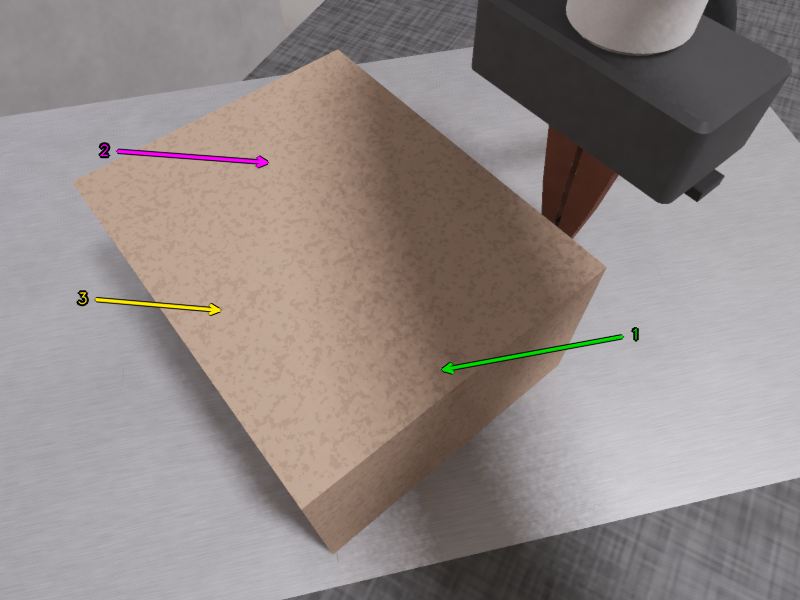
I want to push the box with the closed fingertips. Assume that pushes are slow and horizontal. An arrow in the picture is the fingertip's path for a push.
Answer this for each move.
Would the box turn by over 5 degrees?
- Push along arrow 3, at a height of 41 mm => No
